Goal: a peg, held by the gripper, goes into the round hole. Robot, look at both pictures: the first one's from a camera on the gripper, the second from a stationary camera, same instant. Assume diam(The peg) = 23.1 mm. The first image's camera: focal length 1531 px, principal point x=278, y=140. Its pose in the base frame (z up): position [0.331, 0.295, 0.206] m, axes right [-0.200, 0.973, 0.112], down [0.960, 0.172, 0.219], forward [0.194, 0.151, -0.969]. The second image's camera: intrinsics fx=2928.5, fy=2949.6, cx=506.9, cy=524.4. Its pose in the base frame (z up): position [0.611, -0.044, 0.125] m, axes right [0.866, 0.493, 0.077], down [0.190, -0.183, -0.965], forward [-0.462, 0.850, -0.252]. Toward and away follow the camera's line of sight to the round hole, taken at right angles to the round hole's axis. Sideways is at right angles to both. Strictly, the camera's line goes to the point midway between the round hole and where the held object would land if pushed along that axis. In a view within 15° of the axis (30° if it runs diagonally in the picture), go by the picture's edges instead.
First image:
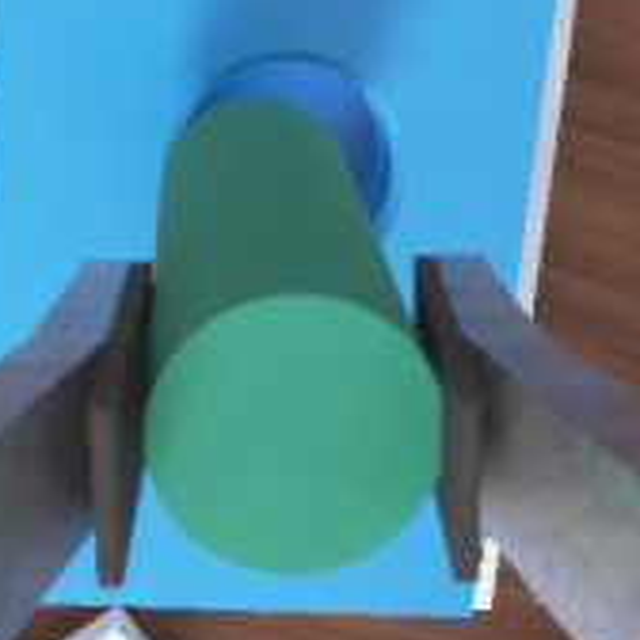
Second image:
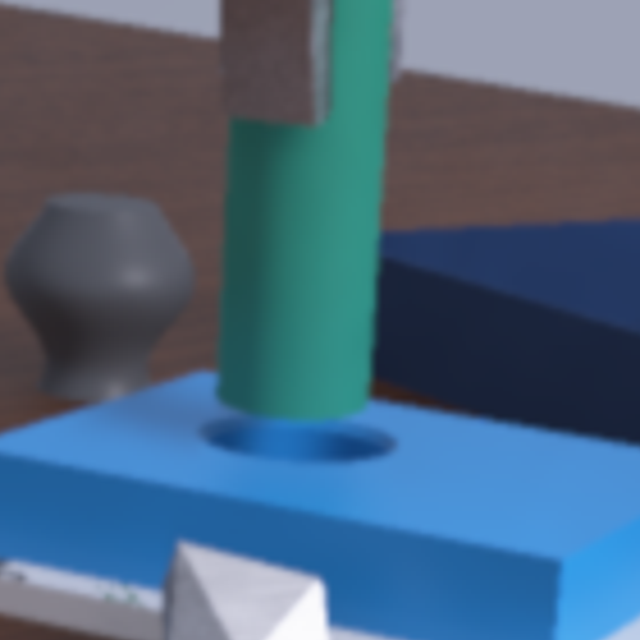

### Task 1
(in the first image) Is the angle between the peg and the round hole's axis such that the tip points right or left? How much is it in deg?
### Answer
Right, 3.2°
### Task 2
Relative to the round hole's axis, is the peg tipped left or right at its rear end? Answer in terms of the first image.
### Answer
Left
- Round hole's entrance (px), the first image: x=286, y=172
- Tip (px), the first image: x=255, y=191
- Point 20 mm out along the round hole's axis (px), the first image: x=306, y=215
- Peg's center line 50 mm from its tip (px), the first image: x=279, y=341
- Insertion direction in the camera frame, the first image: [-0.11, -0.22, 0.97]
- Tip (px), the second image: x=291, y=399
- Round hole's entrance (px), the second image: x=297, y=438
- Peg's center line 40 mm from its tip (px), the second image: x=306, y=137
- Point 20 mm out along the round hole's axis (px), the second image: x=305, y=309
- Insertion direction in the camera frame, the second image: [-0.08, 0.96, 0.25]
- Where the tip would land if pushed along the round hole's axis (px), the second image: x=289, y=444
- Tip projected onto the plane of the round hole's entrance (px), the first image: x=249, y=177
